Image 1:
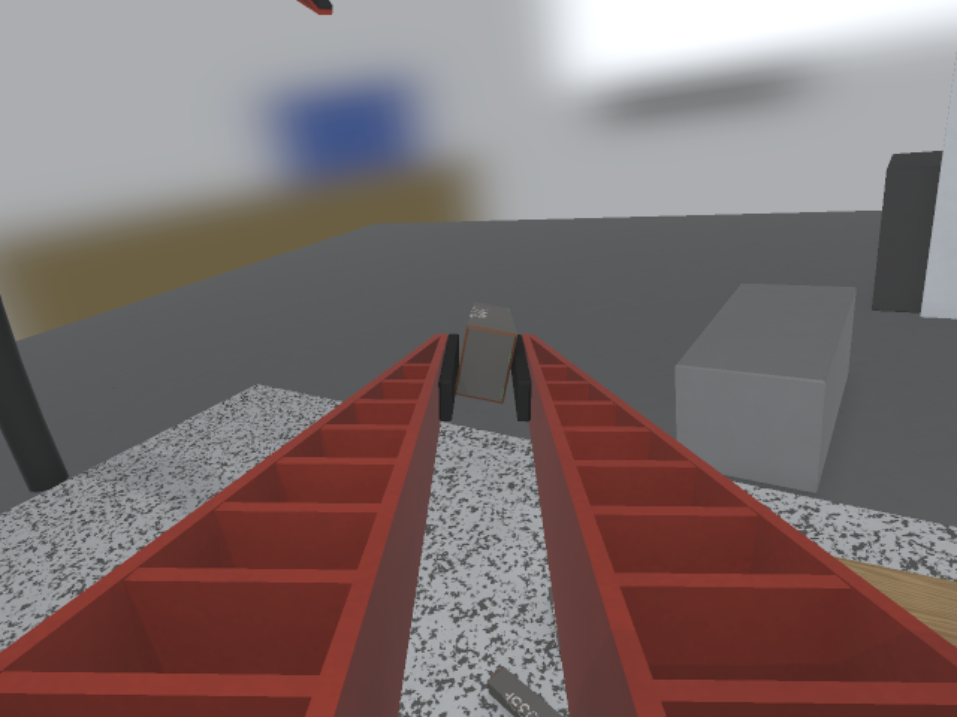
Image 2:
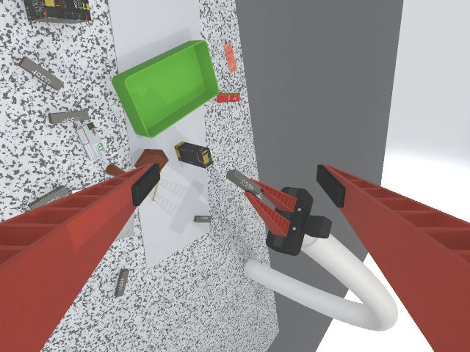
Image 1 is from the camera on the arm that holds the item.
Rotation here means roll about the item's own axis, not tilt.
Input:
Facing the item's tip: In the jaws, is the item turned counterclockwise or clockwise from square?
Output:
Counterclockwise
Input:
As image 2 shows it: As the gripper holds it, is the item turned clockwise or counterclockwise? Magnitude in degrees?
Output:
Counterclockwise, 11 deg
